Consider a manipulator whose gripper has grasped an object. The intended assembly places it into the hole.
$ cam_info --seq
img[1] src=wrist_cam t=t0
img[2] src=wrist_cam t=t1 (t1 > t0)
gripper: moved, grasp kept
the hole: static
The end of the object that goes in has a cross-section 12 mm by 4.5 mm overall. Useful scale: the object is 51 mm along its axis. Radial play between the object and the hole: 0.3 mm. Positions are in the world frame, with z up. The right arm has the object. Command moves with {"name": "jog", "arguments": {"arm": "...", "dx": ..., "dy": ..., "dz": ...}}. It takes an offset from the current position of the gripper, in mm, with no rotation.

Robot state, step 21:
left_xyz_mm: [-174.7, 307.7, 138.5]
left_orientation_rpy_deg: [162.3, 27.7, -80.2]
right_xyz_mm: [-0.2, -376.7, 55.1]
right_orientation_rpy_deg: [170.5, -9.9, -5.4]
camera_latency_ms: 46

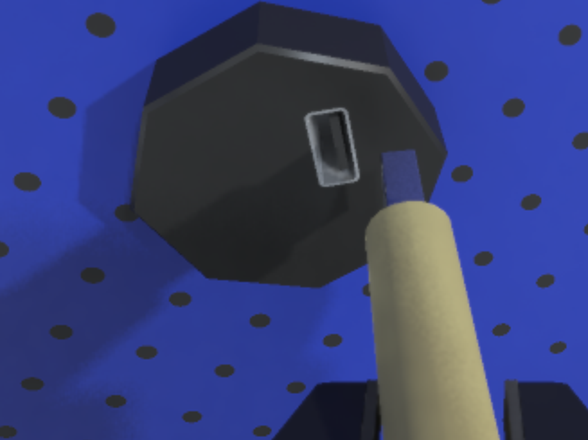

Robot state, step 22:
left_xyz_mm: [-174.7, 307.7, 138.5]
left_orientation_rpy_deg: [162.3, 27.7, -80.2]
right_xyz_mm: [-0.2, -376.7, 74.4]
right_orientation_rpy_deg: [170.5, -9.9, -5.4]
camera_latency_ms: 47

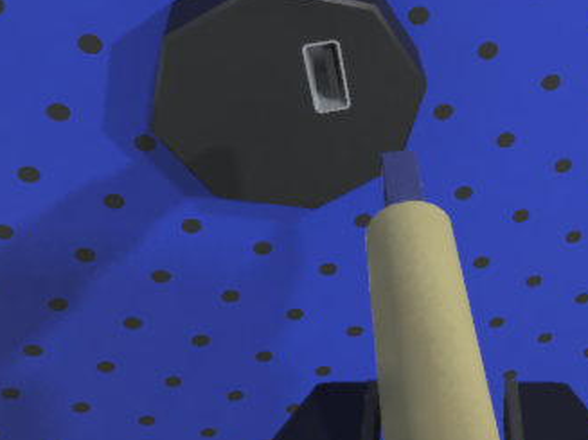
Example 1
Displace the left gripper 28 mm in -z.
{"name": "jog", "arguments": {"arm": "left", "dx": 0.0, "dy": 0.0, "dz": -28.0}}

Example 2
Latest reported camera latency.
47 ms
